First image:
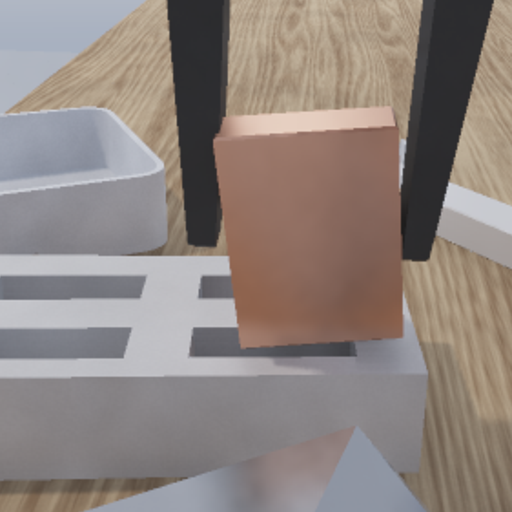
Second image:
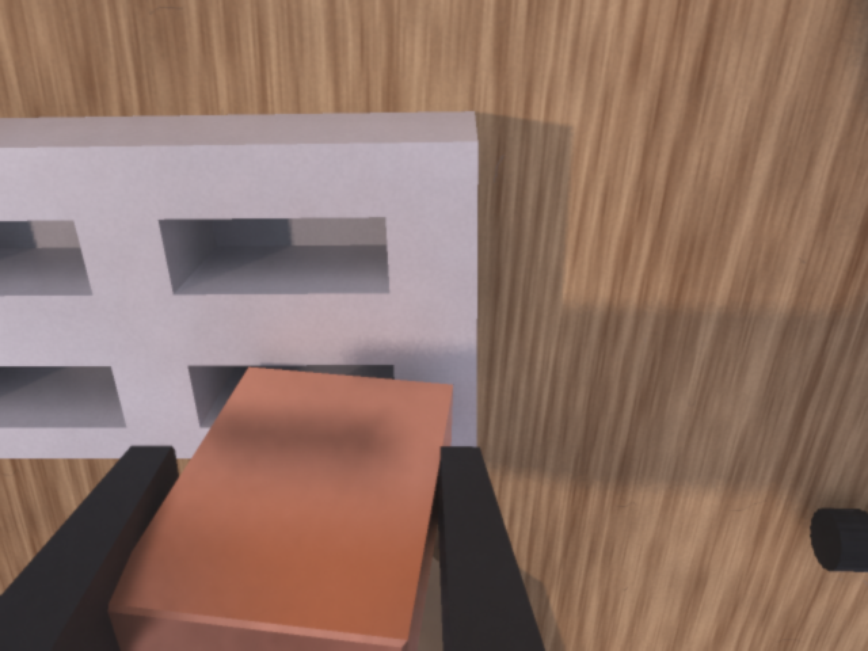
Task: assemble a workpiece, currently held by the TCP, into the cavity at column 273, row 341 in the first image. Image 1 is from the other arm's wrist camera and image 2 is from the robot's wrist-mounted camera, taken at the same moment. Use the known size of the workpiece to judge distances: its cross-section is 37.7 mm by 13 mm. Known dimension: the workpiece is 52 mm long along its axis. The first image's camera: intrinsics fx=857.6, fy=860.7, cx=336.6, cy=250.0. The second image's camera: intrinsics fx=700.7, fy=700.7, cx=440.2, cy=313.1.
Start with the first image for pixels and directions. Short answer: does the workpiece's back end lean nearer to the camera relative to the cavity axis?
yes

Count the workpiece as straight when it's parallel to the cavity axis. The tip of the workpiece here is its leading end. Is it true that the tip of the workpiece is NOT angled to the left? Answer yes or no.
yes

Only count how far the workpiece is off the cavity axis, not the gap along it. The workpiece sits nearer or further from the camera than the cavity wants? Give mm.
Further, 1.1 mm.

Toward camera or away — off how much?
1.1 mm away from the camera.

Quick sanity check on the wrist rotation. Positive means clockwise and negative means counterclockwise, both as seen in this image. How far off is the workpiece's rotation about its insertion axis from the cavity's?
2.4°

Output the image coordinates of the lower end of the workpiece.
(321, 329)

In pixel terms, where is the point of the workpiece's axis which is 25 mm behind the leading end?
(314, 236)

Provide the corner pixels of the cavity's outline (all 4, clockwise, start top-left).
(193, 327), (351, 326), (357, 356), (188, 357)

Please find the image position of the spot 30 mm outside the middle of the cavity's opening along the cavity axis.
(273, 224)

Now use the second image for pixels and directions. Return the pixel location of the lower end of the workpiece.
(352, 402)

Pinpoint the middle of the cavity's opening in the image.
(294, 397)

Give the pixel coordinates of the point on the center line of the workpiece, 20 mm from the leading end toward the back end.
(323, 477)

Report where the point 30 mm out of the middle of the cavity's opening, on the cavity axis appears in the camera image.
(252, 503)

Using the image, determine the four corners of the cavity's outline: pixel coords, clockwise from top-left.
(187, 365), (393, 364), (397, 427), (199, 427)

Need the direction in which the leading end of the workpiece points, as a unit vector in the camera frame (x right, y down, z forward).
[0.12, -0.49, 0.86]

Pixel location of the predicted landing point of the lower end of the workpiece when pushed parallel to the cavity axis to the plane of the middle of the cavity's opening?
(354, 394)

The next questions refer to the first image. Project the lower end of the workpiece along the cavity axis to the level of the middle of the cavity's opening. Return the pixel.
(321, 339)
